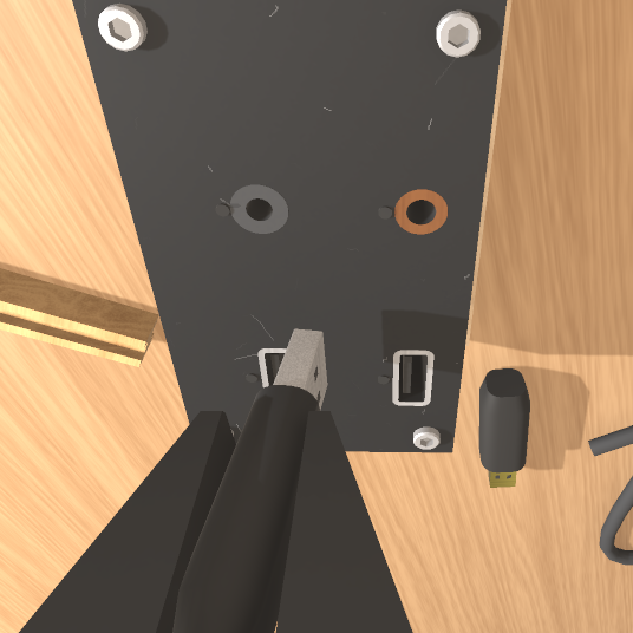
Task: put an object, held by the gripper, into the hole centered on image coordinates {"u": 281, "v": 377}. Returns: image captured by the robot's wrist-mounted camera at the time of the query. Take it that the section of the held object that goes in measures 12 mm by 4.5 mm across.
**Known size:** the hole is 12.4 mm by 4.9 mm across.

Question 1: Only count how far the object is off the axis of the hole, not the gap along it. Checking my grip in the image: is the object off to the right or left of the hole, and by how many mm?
Right, 4 mm
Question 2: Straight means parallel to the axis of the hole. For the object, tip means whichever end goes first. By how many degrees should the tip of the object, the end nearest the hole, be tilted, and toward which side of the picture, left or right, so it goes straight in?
7° to the left
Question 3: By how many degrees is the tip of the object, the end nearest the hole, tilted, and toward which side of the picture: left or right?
7° to the right
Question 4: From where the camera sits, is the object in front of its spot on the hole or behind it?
in front
